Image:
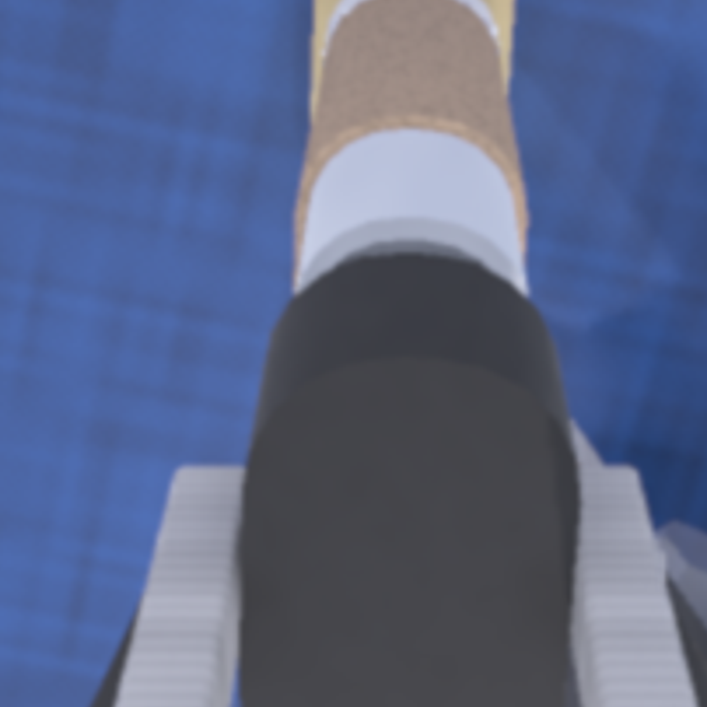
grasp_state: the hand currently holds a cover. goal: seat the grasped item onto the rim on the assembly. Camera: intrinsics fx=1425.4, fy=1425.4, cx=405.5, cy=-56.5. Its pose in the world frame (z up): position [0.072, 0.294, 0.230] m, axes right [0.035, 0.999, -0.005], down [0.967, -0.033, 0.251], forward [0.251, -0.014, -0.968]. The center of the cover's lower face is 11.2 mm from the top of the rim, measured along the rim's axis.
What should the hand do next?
It's lined up and straight, so guide it straight on.
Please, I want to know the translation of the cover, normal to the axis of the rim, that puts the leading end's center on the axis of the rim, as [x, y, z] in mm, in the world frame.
[0.1, 0.0, 0.0]
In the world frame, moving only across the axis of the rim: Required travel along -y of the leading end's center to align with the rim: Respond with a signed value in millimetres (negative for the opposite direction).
0.0
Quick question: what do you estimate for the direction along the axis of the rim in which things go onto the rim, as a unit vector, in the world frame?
[0.00, 0.00, -1.00]
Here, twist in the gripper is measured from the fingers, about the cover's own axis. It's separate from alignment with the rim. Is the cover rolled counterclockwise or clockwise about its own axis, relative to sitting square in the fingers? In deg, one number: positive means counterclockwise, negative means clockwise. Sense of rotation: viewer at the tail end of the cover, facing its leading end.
-3
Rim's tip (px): (406, 400)
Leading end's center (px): (406, 465)
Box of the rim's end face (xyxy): [288, 217, 528, 570]
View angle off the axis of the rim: 32°
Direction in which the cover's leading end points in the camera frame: [0.00, -0.25, 0.97]
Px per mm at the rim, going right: 9.6
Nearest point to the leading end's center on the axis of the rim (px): (406, 465)
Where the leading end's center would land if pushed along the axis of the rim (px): (406, 399)
